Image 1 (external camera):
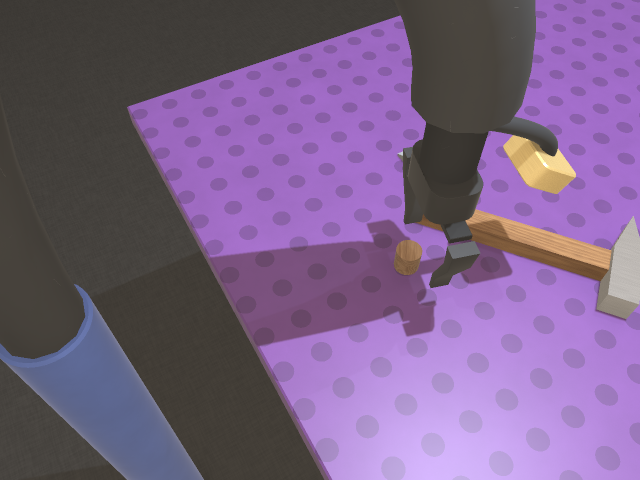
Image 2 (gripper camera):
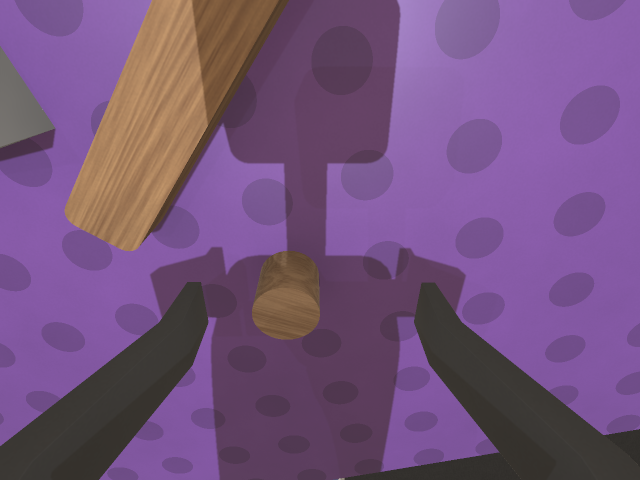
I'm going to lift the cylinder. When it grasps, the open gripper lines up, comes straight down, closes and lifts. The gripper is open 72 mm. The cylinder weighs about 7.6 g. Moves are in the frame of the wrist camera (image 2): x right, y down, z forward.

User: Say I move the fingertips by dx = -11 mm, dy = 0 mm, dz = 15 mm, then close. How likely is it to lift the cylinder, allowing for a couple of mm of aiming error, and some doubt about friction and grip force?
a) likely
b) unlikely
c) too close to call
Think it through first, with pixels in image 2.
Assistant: Open fingertips: (189, 295) and (378, 295)
Their height above the table: 20 mm
Way in: clear.
The fingers overlap it by 6 mm from their tips.
Width at the pads: 24 mm
Once gripped, the pads press on it head-on.
Weight: about 7.6 g
Center of mass: (288, 293), 4 mm horizontally from the middle of where it's gripped
The pads can hold that.
Answer: a
